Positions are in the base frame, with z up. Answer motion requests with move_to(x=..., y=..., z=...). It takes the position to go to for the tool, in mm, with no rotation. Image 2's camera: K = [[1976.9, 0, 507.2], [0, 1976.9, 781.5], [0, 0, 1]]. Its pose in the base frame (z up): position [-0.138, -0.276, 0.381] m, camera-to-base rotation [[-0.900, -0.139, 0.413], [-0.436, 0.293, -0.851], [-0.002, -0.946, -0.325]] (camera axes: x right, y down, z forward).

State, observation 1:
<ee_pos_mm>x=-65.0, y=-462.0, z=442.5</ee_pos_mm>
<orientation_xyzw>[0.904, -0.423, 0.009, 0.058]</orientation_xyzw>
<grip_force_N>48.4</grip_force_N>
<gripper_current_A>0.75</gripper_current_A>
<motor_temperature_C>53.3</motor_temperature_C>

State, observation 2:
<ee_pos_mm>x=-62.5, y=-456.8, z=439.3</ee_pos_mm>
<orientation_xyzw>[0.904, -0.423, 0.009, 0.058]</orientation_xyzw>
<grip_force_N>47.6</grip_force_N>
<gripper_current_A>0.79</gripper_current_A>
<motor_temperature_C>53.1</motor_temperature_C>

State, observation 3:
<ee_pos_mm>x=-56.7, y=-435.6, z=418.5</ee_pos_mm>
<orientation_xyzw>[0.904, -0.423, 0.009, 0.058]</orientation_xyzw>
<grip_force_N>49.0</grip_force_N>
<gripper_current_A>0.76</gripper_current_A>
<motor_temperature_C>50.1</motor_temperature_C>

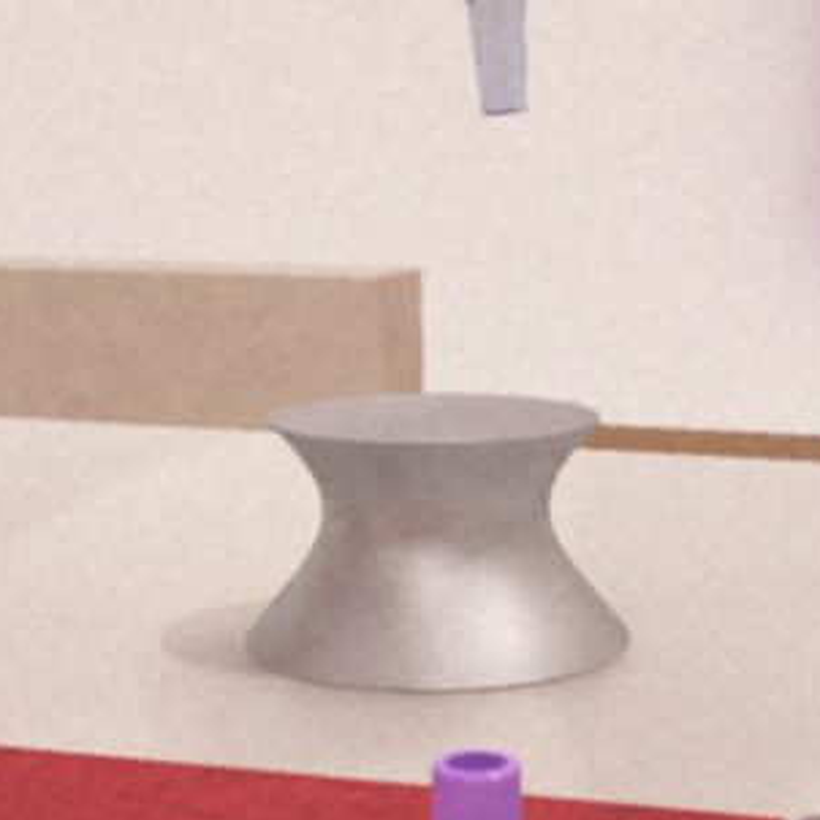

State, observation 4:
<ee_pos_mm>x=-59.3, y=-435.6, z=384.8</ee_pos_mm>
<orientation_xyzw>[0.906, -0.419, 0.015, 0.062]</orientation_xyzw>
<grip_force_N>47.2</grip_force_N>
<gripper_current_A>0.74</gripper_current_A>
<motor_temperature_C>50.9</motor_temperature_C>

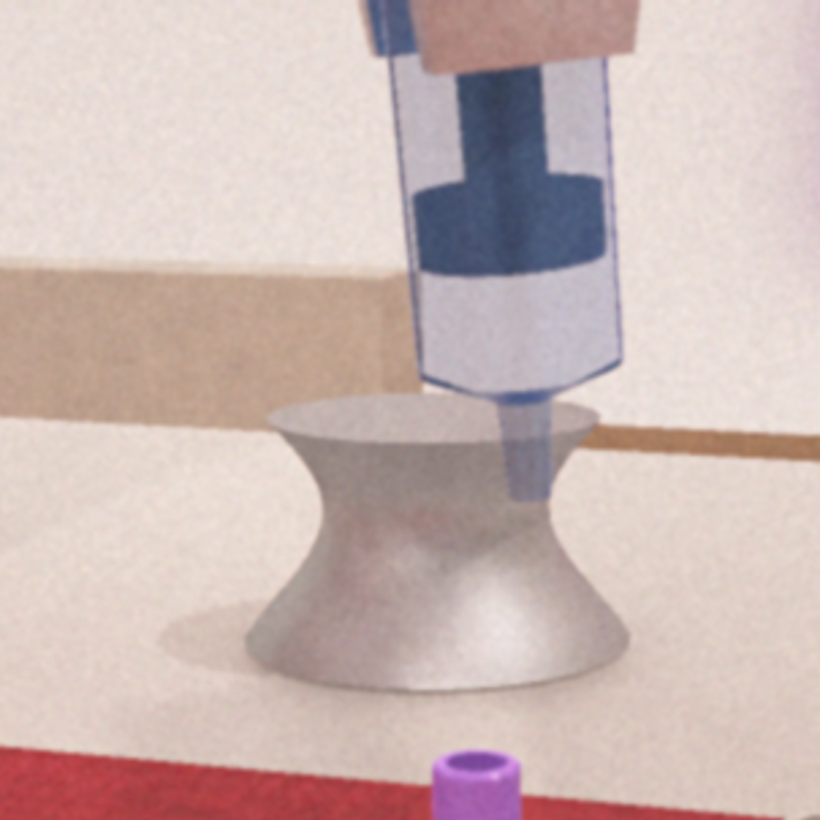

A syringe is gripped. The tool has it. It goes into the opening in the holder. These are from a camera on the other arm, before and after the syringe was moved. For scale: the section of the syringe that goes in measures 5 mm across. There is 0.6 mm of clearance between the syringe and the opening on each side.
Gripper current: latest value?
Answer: 0.74 A
